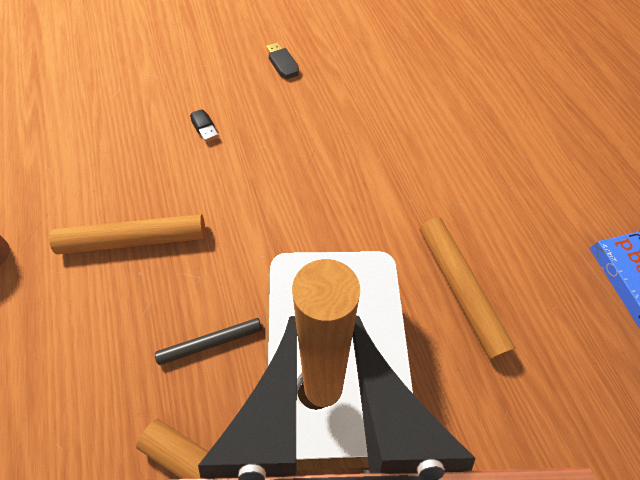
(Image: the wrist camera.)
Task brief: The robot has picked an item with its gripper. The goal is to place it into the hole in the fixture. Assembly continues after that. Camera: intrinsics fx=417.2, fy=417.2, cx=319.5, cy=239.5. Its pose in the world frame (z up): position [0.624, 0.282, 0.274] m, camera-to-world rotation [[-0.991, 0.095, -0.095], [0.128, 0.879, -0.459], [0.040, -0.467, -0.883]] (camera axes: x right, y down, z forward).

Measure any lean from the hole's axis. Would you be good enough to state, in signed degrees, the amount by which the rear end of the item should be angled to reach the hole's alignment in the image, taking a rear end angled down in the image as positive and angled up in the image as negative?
+5°

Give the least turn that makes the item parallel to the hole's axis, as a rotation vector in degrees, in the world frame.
[-6, -2, 0]

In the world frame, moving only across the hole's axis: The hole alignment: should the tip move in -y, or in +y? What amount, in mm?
2.1 mm -y

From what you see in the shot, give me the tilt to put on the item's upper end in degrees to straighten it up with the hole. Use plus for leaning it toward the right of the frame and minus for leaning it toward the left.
2°

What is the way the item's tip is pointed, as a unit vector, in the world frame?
[-0.03, 0.10, -0.99]

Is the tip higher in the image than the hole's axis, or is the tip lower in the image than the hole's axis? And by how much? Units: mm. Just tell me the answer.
1.8 mm lower

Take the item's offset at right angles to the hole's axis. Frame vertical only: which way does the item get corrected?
Toward the top

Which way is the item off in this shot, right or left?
It's off to the right.

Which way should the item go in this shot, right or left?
It should go left.
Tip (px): (323, 386)
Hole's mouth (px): (316, 389)
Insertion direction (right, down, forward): [-0.04, 0.47, 0.88]
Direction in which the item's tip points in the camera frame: [0.00, 0.55, 0.84]
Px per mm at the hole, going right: 2.0

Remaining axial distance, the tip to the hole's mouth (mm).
Hard to tell from nearly end-on: probably 7 to 30 mm. A look from the side would help.
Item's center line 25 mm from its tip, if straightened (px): (326, 377)
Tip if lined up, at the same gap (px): (317, 382)
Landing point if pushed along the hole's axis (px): (321, 392)
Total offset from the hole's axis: 3.4 mm
